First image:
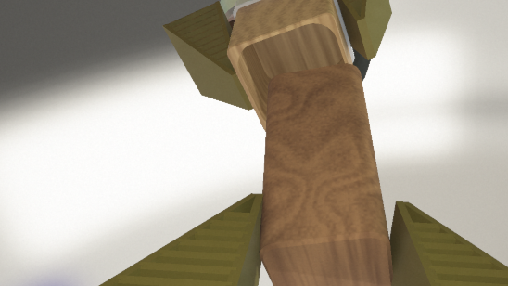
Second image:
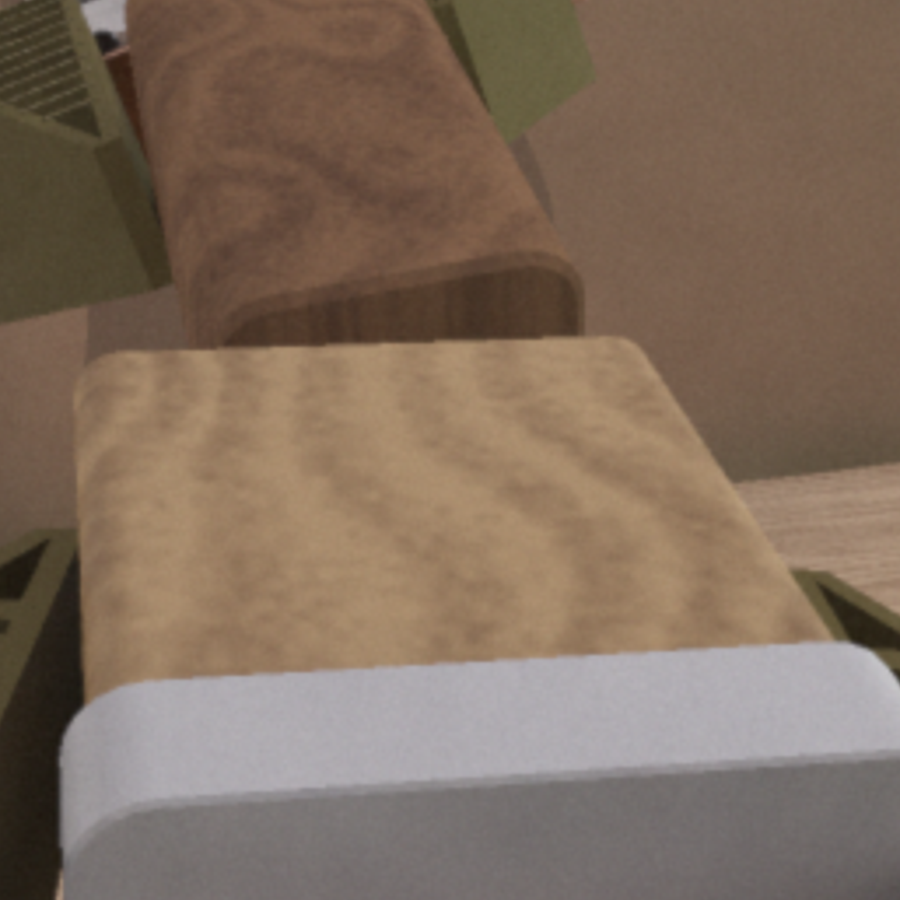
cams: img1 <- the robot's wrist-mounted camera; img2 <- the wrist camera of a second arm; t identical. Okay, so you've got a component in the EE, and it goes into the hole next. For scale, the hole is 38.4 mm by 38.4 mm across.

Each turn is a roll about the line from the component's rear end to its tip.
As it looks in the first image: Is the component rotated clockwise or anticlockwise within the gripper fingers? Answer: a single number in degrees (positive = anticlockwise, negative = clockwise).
12
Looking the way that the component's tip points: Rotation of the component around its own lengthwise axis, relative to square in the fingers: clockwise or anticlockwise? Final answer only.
anticlockwise
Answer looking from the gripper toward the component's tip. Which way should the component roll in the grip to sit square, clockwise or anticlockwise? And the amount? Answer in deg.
clockwise, 12°
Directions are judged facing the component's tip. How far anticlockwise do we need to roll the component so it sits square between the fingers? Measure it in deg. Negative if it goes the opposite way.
12
